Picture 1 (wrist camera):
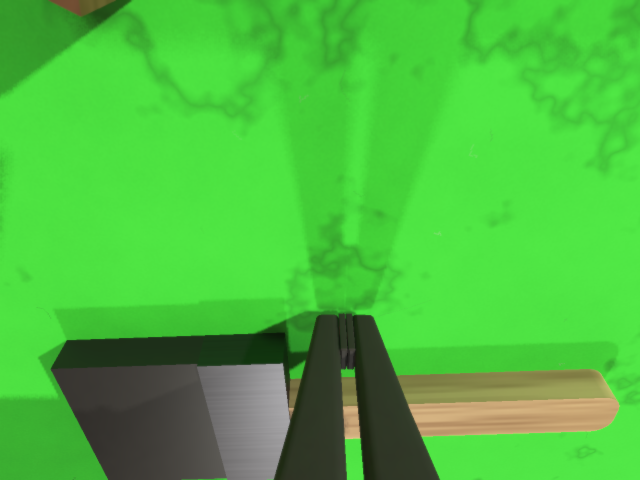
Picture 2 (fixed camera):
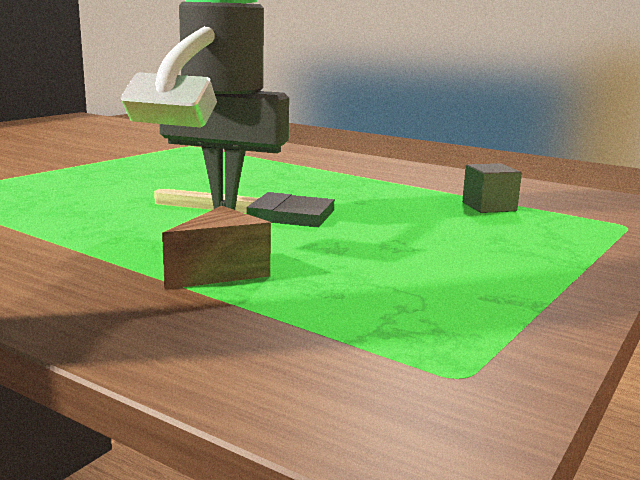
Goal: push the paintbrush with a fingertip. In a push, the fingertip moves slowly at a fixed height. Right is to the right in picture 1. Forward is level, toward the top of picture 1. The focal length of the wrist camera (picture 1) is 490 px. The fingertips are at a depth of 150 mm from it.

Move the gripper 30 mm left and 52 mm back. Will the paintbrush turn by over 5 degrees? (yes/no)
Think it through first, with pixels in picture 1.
The push goes from (344, 322) to (259, 426).
In picture 1, it goes mostly down.
The center of mass is at (278, 410). Projected to the push's height, it's at (279, 405).
The push's line passes through the center of mass.
Pushing down, through the center of mass, slides it with almost no turn.
Answer: no

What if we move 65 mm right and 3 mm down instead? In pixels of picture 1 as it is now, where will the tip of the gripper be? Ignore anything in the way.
(551, 314)

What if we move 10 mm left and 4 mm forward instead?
(310, 313)
